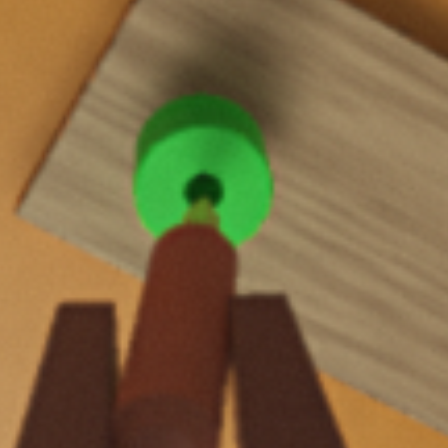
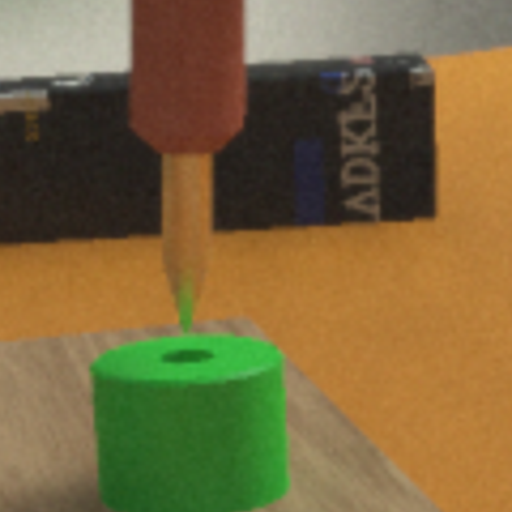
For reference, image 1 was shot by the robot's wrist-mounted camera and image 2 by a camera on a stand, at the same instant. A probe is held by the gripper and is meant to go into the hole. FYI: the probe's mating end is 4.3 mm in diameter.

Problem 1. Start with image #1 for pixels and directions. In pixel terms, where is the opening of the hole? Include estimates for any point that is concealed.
[203, 192]
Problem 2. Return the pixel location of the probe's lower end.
[204, 200]
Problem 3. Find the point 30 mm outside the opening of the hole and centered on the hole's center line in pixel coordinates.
[215, 298]
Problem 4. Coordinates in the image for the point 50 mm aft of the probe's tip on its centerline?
[169, 408]
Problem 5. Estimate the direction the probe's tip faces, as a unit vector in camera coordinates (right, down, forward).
[0.09, -0.42, 0.90]
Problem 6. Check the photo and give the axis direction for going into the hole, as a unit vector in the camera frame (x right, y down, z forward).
[-0.01, -0.42, 0.91]
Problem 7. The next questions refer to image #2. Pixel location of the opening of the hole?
[186, 356]
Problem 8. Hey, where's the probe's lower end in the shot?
[186, 330]
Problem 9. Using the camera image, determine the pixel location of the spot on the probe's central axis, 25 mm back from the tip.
[187, 45]
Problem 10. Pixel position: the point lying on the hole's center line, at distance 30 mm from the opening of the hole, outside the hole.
[164, 11]
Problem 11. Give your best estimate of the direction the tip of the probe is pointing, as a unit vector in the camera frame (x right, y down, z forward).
[0.00, 0.92, 0.39]
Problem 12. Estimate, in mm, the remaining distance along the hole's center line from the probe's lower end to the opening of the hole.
2.3 mm
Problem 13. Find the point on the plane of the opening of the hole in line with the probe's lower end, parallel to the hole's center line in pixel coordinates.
[187, 356]
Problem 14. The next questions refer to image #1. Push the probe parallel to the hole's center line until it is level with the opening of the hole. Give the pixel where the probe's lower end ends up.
[203, 193]
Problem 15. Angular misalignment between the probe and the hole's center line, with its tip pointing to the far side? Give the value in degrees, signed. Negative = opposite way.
1
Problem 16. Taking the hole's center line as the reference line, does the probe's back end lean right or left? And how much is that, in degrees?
left, 6 degrees
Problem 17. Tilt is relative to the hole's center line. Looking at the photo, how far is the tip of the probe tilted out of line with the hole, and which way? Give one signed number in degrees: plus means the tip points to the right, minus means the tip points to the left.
6°
